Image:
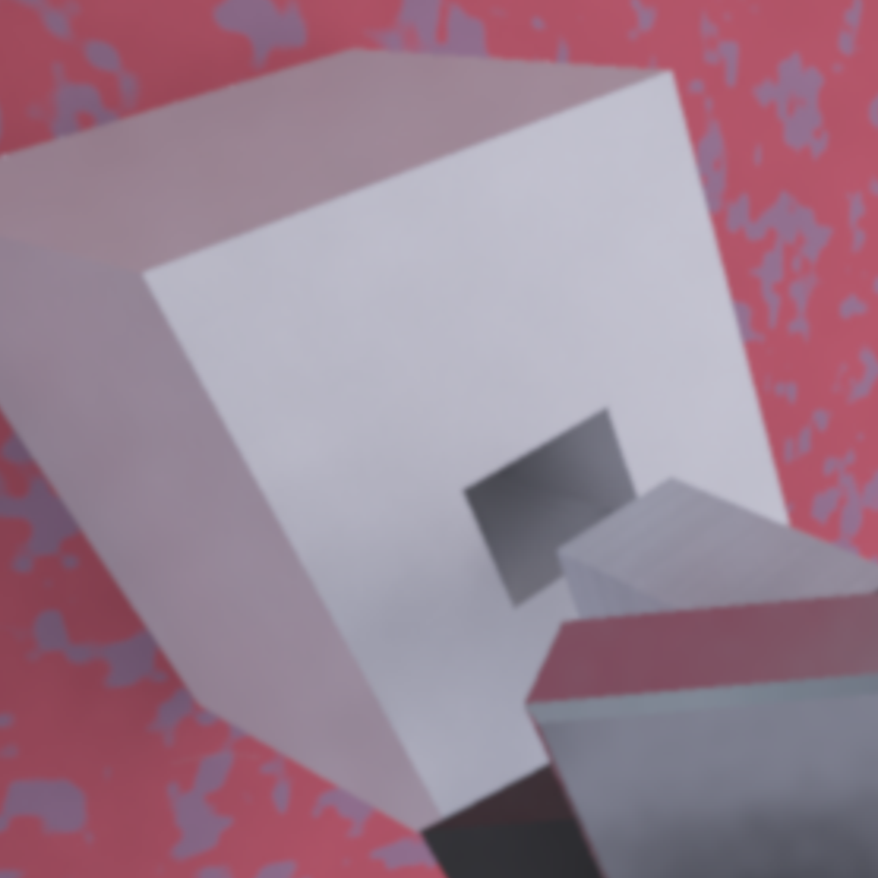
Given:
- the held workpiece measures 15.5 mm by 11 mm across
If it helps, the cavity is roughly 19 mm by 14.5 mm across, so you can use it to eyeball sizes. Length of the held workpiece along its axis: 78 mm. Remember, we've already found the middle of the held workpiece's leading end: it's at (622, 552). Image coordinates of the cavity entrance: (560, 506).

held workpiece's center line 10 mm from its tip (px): (690, 584)
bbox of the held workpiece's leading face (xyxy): [559, 484, 678, 621]
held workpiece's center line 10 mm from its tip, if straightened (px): (687, 575)
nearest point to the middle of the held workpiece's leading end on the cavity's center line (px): (611, 524)
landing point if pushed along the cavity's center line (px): (571, 534)
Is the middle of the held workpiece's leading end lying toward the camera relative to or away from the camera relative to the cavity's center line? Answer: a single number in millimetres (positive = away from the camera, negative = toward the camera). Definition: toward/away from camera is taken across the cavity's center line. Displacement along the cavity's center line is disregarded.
2.5
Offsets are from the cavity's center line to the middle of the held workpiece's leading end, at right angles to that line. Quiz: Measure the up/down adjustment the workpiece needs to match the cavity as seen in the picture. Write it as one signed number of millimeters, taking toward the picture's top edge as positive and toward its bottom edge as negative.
+2.5 mm
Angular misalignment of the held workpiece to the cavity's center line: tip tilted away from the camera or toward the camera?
toward
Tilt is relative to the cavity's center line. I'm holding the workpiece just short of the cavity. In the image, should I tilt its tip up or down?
Down
